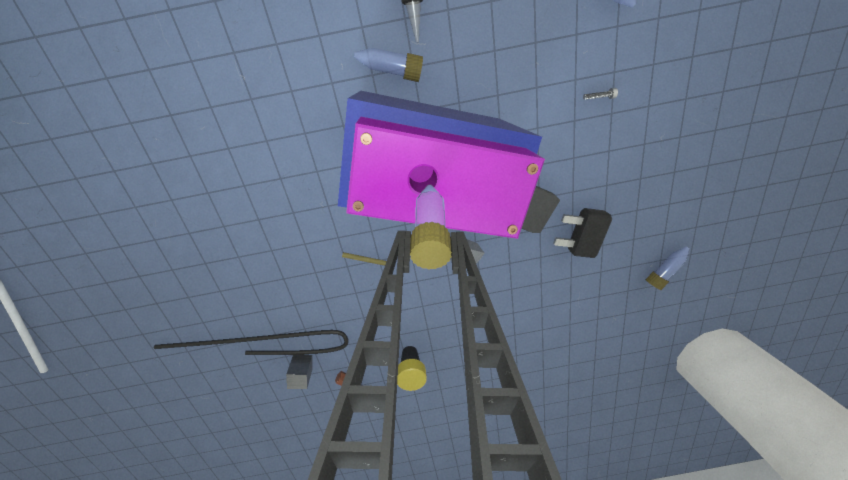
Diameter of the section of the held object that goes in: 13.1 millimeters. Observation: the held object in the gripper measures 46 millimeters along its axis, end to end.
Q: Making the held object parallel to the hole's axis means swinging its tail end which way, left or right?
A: Right
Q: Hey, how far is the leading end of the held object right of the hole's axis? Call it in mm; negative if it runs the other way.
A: 1.8
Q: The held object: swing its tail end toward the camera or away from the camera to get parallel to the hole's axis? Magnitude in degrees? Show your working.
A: If it were straight, the held object would be seen about 18° from end-on
It's seen about 35° from end-on
Its tail end leans 35 - 18 = 17° away from the camera, so its tip points toward the camera
Answer: Toward, 17 deg
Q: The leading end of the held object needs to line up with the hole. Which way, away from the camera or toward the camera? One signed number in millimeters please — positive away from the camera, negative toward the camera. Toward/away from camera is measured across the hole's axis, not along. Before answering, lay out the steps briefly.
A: Tip at [429, 187], hole at [423, 180]
Gap along the axis ≈ 0.7 mm
Pushed straight in, it lands at [429, 187]
Its miss has a component of 8.7 px away from the camera
Scale that way ≈ 2.0 px/mm
Offset = 8.7 / 2.0 = 4.4 mm
Answer: -4.4
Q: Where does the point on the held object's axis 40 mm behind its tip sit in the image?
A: [430, 245]
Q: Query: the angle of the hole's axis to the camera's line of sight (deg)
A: 16 deg
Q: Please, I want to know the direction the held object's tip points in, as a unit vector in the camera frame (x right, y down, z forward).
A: [0.01, -0.70, 0.71]
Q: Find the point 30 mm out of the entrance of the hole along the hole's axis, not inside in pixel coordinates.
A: [429, 200]
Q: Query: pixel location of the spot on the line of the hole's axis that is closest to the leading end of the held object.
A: [423, 180]
